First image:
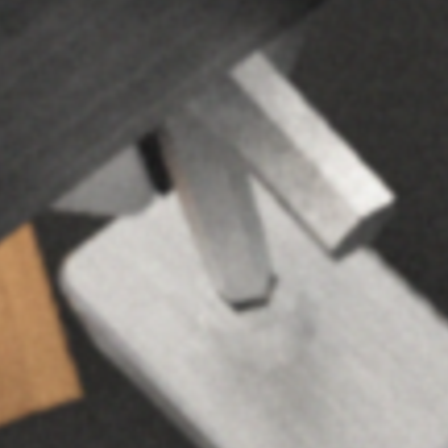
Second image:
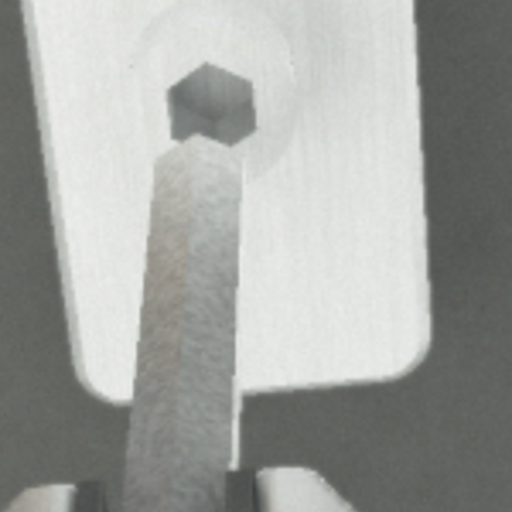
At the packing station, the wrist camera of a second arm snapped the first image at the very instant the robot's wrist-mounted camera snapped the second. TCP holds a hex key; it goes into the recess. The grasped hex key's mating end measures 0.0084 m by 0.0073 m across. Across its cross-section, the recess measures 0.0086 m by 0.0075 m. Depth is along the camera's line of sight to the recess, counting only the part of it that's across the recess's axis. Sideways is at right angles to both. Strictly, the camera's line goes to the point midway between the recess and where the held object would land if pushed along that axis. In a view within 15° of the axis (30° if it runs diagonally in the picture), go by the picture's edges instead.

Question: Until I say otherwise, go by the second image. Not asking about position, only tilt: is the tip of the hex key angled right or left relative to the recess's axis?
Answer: Right
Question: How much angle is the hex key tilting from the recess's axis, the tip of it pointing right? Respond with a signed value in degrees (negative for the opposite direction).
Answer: 2
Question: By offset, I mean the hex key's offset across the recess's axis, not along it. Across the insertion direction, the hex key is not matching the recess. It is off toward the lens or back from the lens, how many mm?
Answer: Back from the lens, 2.9 mm.
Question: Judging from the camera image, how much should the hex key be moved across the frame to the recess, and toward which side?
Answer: 0.7 mm toward the right
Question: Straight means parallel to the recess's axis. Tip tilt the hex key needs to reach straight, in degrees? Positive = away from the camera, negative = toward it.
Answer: +15°
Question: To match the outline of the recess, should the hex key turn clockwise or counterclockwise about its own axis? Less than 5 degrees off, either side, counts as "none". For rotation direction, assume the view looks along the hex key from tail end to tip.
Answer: none
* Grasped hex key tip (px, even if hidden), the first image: (241, 273)
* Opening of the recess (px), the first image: (247, 286)
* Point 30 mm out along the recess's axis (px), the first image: (190, 157)
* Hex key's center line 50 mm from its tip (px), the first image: (194, 129)
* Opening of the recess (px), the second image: (211, 110)
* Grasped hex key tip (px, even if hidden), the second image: (201, 173)
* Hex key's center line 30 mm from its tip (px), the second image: (185, 414)
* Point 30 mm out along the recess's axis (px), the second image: (210, 237)
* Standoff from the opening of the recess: 7.8 mm
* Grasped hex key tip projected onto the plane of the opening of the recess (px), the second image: (202, 142)
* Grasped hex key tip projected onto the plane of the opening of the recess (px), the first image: (254, 304)
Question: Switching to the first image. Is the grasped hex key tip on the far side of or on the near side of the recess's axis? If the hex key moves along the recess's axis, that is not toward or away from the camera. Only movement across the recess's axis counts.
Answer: Near side
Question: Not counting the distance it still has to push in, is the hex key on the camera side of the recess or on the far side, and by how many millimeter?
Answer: On the camera side, 3.0 mm.
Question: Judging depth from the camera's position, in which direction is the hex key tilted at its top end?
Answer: Toward the camera's position
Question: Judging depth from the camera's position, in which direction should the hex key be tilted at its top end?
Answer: Away from the camera's position
